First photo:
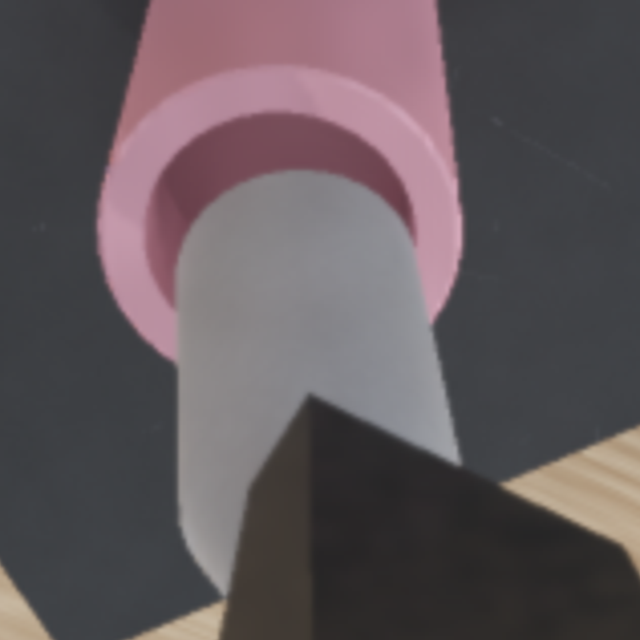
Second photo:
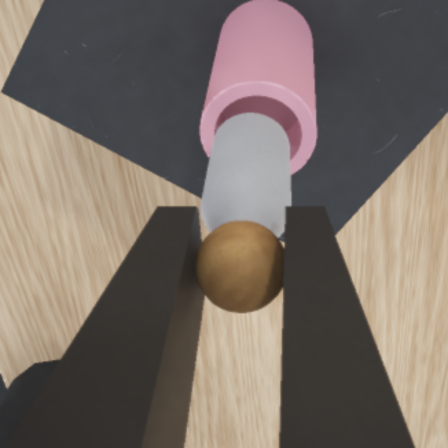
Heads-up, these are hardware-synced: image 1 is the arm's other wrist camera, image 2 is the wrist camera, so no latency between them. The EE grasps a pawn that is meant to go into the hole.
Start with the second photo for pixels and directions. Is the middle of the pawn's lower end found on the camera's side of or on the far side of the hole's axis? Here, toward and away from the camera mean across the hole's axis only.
camera's side
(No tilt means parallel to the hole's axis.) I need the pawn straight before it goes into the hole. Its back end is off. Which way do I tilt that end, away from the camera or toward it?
Away from the camera.
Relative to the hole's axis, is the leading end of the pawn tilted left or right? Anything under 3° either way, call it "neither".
neither
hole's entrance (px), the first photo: [280, 238]
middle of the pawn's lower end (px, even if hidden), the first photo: [297, 273]
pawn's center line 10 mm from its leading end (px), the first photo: [306, 353]
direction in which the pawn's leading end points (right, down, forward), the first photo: [-0.12, -0.51, 0.85]
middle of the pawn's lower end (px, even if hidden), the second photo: [251, 147]
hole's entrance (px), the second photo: [258, 135]
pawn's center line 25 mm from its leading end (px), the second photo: [246, 207]
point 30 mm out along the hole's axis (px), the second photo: [251, 217]
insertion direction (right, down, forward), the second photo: [0.00, -0.60, 0.80]
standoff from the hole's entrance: 7 mm
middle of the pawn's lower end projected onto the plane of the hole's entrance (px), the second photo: [252, 131]
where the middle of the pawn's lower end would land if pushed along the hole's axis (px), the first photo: [299, 231]
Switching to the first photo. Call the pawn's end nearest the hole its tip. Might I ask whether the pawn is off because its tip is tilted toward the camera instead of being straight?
Yes
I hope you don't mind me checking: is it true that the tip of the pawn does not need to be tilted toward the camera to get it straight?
Yes
